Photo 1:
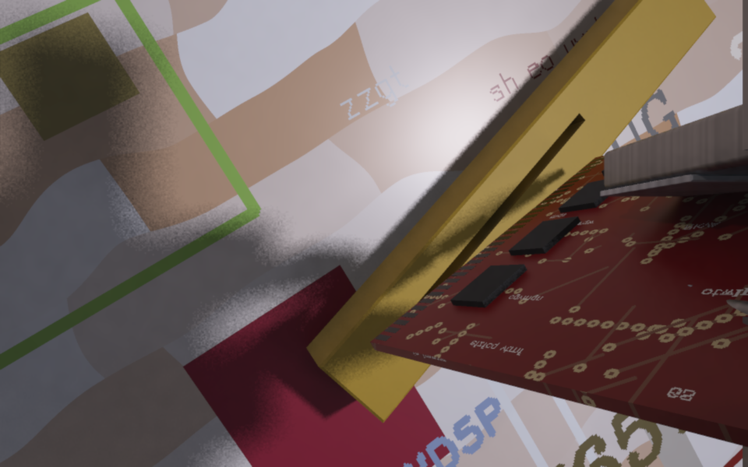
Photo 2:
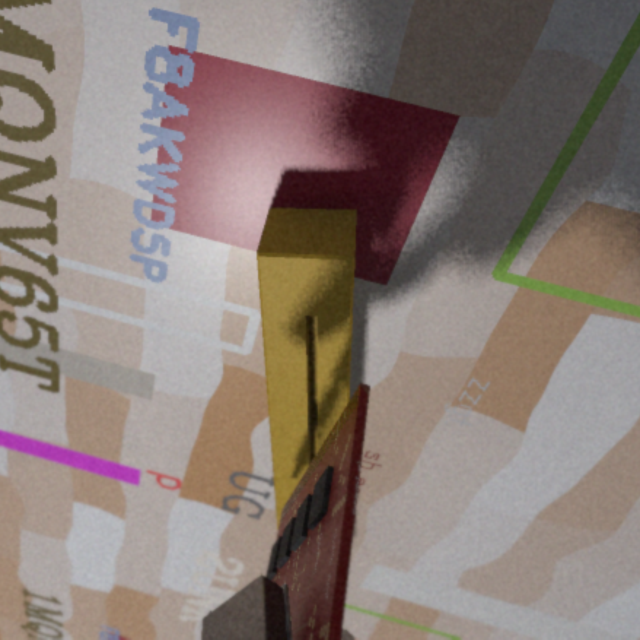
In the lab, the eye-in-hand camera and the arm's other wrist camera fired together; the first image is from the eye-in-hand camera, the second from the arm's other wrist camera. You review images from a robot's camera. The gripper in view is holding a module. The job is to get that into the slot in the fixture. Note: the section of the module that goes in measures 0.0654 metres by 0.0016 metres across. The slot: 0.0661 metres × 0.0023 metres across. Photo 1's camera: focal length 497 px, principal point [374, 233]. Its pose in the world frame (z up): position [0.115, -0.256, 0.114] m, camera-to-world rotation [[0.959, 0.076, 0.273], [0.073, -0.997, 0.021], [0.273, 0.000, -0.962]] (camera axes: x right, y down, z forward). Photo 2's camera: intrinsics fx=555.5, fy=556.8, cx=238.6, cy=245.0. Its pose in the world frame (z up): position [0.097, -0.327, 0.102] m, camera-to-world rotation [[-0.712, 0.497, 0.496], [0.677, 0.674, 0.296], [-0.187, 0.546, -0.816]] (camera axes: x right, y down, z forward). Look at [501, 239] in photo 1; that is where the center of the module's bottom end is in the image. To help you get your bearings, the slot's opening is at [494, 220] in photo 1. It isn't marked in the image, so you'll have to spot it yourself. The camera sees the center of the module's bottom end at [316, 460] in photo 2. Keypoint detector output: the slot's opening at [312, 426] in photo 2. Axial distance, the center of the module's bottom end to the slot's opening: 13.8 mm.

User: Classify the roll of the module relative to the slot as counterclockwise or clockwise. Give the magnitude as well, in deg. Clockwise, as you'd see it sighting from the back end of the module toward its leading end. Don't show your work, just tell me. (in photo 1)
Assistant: clockwise, 15 deg
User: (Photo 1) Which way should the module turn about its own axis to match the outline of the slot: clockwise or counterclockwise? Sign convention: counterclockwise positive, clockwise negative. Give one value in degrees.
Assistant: +15
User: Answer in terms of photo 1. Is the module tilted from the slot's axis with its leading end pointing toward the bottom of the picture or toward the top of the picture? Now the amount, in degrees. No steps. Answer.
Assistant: down, 5 deg
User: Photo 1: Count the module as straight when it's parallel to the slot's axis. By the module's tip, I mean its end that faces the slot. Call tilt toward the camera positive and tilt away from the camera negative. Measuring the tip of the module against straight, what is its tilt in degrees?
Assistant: +12°
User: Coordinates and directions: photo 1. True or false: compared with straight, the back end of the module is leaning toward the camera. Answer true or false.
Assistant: false
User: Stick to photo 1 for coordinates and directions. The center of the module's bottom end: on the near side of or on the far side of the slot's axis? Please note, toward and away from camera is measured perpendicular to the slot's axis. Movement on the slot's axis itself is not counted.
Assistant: near side
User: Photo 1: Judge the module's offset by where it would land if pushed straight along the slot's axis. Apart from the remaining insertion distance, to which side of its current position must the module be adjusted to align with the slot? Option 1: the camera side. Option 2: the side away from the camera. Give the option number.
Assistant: 2
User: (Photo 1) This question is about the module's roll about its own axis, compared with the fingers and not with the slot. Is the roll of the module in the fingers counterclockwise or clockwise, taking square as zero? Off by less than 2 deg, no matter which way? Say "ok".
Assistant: counterclockwise
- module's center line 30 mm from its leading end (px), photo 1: [656, 222]
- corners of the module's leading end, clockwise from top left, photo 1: [375, 337], [591, 160], [594, 166], [379, 345]
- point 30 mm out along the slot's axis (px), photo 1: [589, 216]
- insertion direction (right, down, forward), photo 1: [-0.27, 0.00, 0.96]
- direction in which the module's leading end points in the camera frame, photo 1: [-0.47, 0.09, 0.88]
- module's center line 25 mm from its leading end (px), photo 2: [293, 599]
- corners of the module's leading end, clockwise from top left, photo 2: [358, 385], [368, 388], [289, 509], [283, 506]
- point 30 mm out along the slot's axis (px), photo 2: [300, 557]
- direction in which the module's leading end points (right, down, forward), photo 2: [0.26, -0.70, 0.67]
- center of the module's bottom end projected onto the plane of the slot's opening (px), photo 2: [321, 406]
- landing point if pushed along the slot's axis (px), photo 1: [467, 238]
